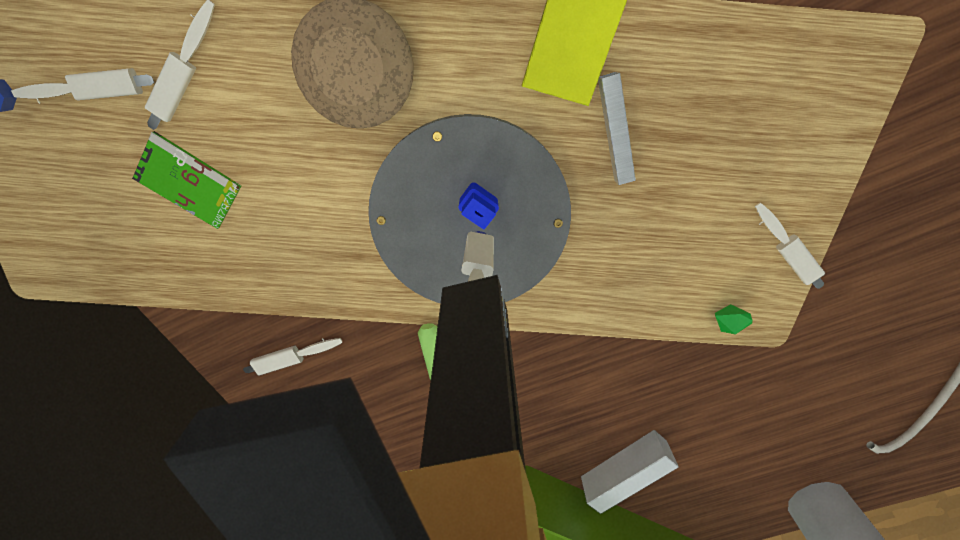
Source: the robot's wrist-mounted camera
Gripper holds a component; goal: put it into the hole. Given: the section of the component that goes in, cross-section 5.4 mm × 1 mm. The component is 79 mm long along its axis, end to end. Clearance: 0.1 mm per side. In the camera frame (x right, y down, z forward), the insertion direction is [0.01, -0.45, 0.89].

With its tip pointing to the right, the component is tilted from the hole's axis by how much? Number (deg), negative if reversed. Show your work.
Tip at (481, 232)
50 mm back along its center line: (476, 275)
If it were straight, that would be at (481, 278)
The difference has a component of 4.4 px to the left
At about 2.49 px/mm, that's 4.4 / 2.49 = 1.8 mm
Its rear end leans asin(1.8 / 50) = 2° that way, so its tip points to the right
=> +2
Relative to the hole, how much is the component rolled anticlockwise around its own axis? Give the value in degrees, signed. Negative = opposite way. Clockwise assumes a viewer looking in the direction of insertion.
+25
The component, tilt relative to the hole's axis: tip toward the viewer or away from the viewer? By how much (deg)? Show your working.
If it were straight, the component would be seen about 22° from end-on
It's seen about 21° from end-on
Its rear end leans 22 - 21 = 1° toward the viewer, so its tip points away from the viewer
=> 1° away
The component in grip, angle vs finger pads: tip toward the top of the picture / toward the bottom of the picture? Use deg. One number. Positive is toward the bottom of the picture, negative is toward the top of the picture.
+2
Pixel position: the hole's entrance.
(478, 214)
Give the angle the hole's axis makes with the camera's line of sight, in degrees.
20
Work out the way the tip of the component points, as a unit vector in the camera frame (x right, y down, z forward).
[0.04, -0.43, 0.90]
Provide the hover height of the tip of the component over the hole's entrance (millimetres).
25.1
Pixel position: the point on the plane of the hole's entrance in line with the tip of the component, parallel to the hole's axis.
(480, 214)
